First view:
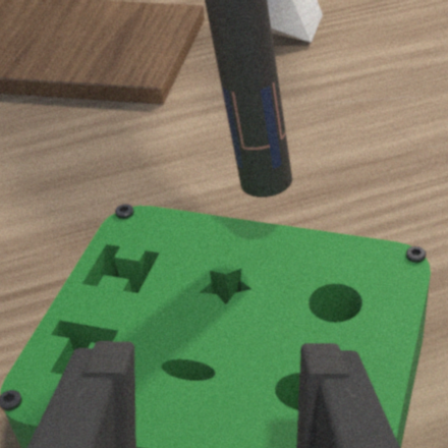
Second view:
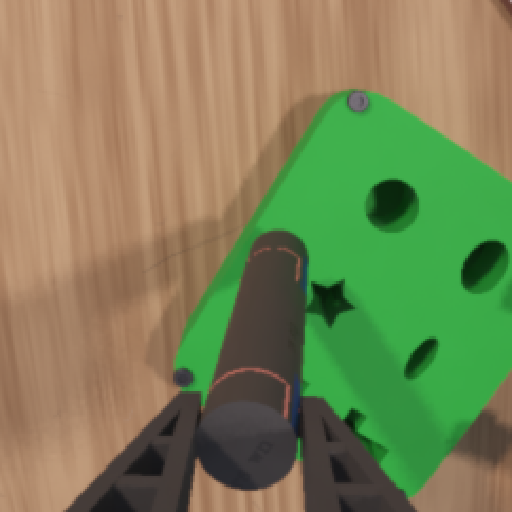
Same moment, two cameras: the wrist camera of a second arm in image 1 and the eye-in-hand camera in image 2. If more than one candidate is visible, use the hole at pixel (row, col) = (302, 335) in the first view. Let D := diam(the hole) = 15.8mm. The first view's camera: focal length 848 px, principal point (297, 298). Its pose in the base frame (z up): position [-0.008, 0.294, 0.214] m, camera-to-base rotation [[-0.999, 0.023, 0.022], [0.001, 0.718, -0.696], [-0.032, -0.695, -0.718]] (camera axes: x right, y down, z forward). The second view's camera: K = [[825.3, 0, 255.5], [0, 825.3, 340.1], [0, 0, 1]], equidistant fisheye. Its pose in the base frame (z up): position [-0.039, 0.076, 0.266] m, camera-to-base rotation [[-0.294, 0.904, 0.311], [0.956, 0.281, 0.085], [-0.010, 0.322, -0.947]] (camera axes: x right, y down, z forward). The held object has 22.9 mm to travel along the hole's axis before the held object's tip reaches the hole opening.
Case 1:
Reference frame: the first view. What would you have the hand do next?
Tilt the held object's back end 5 deg right and 3 deg closer to the camera, pivoting on its tip. Shift the held object 18.9 mm right and 28.8 mm closer to the camera. Then push it straight in.
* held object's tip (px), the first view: (266, 181)
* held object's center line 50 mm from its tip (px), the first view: (239, 22)
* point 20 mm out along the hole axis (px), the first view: (335, 252)
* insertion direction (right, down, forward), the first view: [0.03, 0.70, 0.72]
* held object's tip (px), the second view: (278, 258)
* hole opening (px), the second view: (392, 206)
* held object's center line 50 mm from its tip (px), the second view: (266, 329)
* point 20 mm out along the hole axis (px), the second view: (403, 218)
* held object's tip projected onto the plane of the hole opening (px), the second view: (277, 240)
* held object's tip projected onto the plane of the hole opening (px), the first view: (270, 239)

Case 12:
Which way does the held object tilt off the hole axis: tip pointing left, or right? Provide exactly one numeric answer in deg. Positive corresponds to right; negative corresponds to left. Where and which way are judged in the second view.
4

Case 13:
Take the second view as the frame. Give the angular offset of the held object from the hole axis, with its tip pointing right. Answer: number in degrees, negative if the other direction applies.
4
